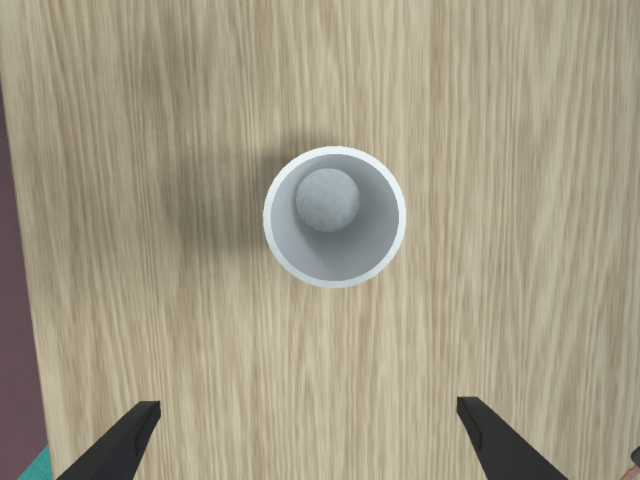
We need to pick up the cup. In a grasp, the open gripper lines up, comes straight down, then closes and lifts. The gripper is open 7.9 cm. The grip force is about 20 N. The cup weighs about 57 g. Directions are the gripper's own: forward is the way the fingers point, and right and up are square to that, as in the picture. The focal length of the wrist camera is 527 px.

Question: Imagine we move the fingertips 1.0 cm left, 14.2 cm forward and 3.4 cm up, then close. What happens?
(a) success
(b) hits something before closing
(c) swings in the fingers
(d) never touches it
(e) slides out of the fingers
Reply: a
